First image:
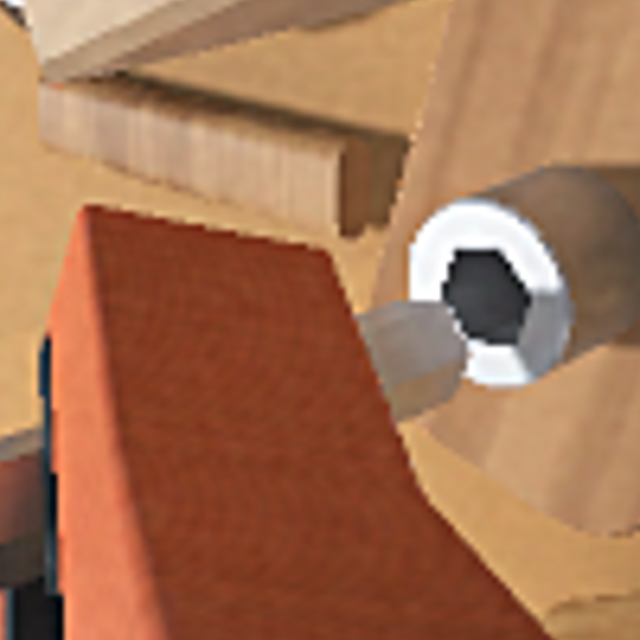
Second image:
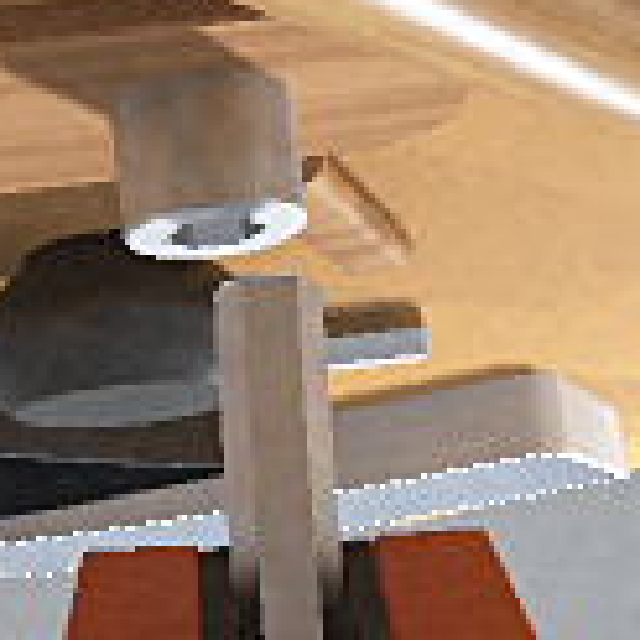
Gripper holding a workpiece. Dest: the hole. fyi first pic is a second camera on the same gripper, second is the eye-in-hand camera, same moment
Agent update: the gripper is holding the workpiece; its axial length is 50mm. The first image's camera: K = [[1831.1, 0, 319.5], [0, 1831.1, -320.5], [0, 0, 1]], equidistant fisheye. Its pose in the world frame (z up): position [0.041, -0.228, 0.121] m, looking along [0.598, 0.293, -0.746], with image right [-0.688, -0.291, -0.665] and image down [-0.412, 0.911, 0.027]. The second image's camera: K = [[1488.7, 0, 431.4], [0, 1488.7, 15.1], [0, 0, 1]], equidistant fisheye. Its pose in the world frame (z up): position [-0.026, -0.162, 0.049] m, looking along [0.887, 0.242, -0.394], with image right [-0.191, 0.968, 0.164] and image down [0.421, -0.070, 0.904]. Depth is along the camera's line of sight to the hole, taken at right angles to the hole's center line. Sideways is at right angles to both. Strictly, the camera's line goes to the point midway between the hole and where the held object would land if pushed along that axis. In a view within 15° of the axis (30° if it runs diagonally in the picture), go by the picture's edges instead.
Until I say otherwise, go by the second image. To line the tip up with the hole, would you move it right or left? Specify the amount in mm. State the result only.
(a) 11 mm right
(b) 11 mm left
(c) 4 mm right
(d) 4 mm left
d
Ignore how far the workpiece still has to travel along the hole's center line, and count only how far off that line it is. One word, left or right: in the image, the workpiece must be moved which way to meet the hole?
left
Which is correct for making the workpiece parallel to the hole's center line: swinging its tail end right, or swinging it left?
Right
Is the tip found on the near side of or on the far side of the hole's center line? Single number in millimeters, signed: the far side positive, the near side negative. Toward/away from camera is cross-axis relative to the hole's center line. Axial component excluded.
1
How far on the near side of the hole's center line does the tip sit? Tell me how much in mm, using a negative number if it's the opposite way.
-1
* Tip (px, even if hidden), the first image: [429, 347]
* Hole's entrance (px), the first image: [485, 295]
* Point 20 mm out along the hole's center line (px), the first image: [307, 376]
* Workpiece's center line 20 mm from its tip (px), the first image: [252, 419]
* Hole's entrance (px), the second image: [216, 233]
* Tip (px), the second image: [267, 283]
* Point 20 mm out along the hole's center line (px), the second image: [248, 473]
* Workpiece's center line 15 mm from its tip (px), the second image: [279, 464]
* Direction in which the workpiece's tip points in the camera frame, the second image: [-0.09, -0.90, 0.42]
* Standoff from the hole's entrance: 5 mm
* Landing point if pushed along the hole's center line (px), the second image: [259, 230]
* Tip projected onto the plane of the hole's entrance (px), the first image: [466, 330]
